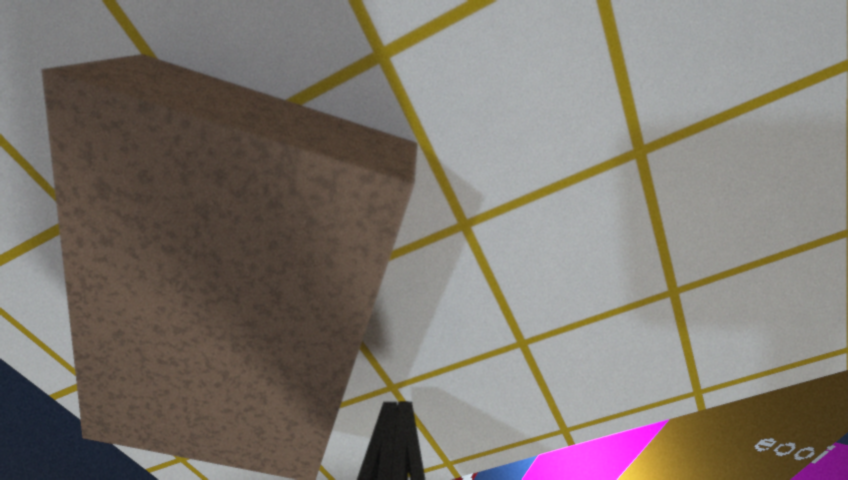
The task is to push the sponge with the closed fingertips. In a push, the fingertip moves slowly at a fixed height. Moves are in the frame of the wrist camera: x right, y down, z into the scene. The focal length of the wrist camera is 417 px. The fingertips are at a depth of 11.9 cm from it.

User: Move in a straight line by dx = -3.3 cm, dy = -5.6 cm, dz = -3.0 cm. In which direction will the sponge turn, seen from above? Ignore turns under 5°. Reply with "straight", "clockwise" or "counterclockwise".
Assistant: counterclockwise

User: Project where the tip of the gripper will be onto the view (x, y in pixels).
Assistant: (233, 215)
